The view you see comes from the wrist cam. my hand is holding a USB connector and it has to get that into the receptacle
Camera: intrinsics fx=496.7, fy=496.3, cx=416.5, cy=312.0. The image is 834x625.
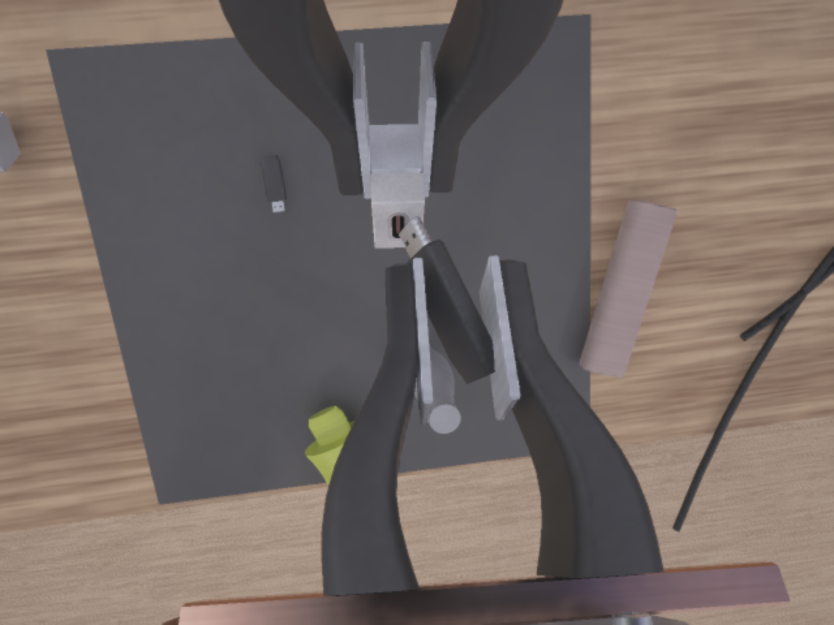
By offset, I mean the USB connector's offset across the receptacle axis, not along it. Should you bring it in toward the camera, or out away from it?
Out away from it
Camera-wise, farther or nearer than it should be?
Nearer
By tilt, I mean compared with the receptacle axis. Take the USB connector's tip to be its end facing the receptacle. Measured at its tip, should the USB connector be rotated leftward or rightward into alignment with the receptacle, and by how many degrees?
Rightward, 21.9°
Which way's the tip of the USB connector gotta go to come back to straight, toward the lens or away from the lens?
Away
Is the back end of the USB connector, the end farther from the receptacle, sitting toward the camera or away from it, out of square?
Away from it
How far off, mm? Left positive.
-2.4 mm
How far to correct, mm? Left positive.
2.4 mm
